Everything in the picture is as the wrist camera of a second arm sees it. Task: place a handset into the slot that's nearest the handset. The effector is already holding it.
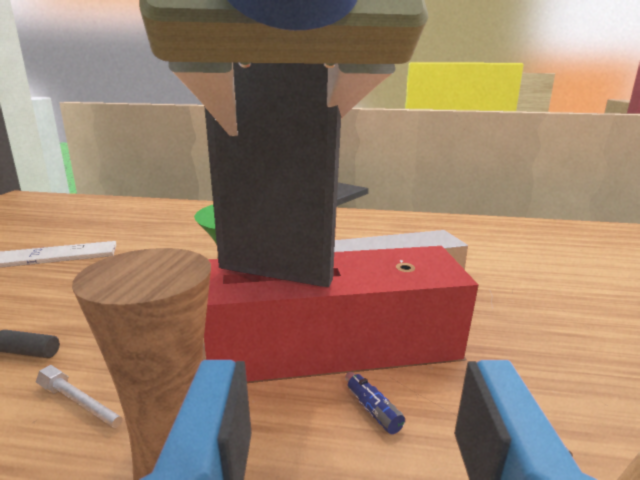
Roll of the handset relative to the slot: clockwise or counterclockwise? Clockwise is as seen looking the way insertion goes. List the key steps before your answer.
Across its tip, its midline runs from (223, 266) to (329, 284)
Matched to the slot, that would run from (217, 278) to (330, 271)
So it's rolled about 25° clockwise
So: Clockwise

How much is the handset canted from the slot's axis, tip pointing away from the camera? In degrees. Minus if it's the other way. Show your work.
If it were straight, the handset would be seen about 60° from end-on
It's seen about 58° from end-on
Its rear end leans 60 - 58 = 2° toward the camera, so its tip points away from the camera
So: 2

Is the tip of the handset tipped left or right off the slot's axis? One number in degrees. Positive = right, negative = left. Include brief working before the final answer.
Tip at (275, 275)
50 mm back along its center line: (273, 200)
If it were straight, that would be at (273, 199)
The difference has a component of 0.4 px right
At about 1.76 px/mm, that's 0.4 / 1.76 = 0.2 mm
Its rear end leans asin(0.2 / 50) = 0° that way
So: 0

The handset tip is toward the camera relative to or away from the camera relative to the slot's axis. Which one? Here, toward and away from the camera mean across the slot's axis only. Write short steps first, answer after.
Tip at (275, 275), slot at (282, 275)
Gap along the axis ≈ 2.6 mm
Pushed straight in, it lands at (275, 278)
Its miss has a component of 2.8 px toward the camera
Scale that way ≈ 0.8 px/mm
Offset = 2.8 / 0.8 = 3.5 mm
So: Toward

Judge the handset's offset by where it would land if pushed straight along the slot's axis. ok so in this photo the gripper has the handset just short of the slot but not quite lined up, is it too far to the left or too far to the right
too far to the left

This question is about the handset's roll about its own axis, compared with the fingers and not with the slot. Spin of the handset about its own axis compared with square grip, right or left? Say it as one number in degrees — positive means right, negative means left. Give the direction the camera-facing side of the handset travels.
-25
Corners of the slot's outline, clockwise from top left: (223, 275), (337, 267), (341, 276), (222, 284)
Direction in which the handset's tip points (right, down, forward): [-0.03, 0.88, 0.47]
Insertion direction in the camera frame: [-0.02, 0.90, 0.43]
